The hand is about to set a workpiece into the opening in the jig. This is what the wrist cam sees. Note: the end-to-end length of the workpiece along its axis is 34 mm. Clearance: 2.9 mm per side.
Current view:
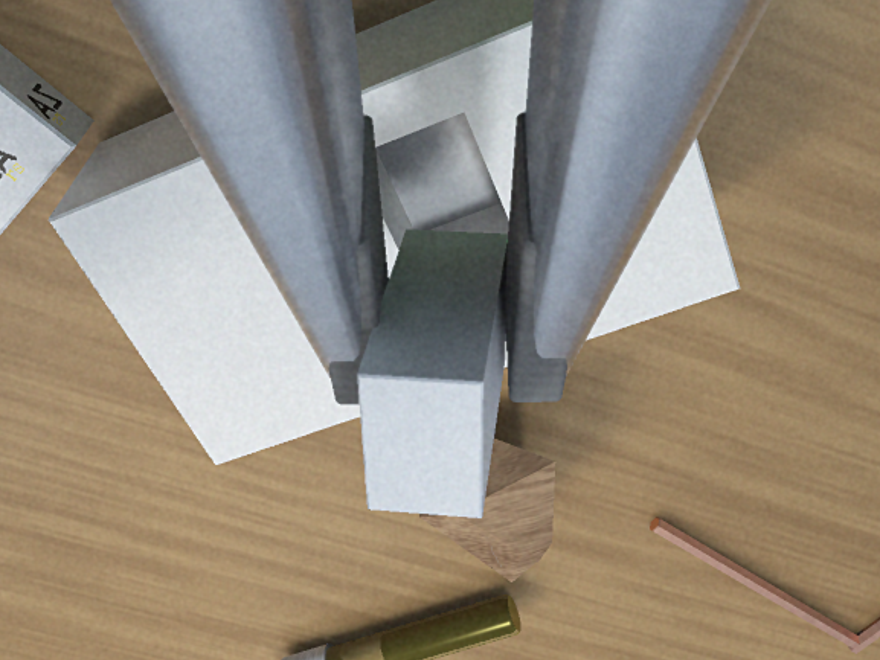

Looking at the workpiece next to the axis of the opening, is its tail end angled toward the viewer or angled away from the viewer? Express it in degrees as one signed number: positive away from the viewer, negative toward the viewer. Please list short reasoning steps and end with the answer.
Tip at (457, 294)
30 mm back along its center line: (426, 430)
If it were straight, that would be at (461, 427)
The difference has a component of 3.7 px away from the viewer
At about 7.0 px/mm, that's 3.7 / 7.0 = 0.5 mm
Its tail end leans asin(0.5 / 30) = 1° that way, so its tip points toward the viewer
Answer: 1

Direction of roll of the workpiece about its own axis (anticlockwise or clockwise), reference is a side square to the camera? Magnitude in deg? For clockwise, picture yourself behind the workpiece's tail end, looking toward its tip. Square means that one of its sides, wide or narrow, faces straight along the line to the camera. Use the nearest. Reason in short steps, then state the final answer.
Across its tip, its midline runs from (408, 291) to (507, 297)
Square to the camera, that would run from (409, 283) to (505, 305)
So it's rolled about 11° anticlockwise
Answer: Anticlockwise, 11 degrees

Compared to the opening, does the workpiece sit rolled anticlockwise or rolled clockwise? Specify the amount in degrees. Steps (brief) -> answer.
Across its tip, its midline runs from (408, 291) to (507, 297)
Matched to the opening, that would run from (412, 307) to (503, 281)
So it's rolled about 21° clockwise
Answer: Clockwise, 21 degrees

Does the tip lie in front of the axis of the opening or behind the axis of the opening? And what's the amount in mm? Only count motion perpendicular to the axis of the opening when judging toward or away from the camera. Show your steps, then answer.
Tip at (457, 294), opening at (438, 201)
Gap along the axis ≈ 35.6 mm
Pushed straight in, it lands at (454, 185)
Its miss has a component of 16.3 px toward the viewer
Scale that way ≈ 5.6 px/mm
Offset = 16.3 / 5.6 = 2.9 mm
Answer: In front, 2.9 mm
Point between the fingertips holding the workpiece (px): (447, 343)
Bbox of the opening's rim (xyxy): [352, 112, 519, 283]
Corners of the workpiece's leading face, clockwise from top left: (406, 228), (508, 233), (505, 356), (410, 350)
